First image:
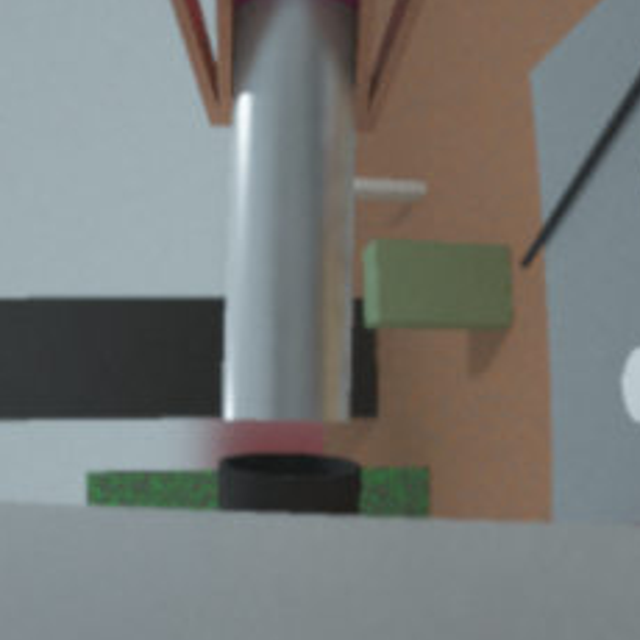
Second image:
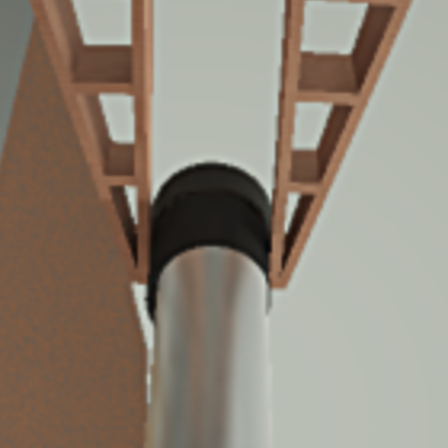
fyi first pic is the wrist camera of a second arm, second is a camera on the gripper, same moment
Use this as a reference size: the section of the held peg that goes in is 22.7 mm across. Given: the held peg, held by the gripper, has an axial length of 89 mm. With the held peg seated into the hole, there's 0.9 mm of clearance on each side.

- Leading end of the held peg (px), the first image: (286, 419)
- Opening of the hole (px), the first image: (290, 464)
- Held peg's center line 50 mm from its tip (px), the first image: (292, 150)
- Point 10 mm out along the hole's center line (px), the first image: (292, 412)
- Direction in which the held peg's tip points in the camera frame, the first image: [-0.02, 1.00, 0.04]
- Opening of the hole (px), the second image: (207, 301)
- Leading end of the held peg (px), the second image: (212, 290)
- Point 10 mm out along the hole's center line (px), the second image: (206, 326)
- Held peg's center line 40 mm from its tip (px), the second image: (208, 429)
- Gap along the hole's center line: 9.7 mm
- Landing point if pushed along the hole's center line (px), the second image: (213, 267)
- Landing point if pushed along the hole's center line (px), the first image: (284, 472)

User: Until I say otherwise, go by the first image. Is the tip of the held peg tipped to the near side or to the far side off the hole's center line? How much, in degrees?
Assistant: Near side, 7°

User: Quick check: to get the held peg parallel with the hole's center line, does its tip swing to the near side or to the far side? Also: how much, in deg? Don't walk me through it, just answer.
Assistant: Far side, 7°

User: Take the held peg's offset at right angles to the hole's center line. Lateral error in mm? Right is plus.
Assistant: -1.1 mm

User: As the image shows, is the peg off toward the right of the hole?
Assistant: No

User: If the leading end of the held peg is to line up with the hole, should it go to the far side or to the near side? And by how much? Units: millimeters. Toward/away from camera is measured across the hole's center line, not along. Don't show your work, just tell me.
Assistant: Far side, 8.8 mm

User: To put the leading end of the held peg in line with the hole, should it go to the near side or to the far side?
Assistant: Far side

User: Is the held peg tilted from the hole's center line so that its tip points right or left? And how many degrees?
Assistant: Right, 1°
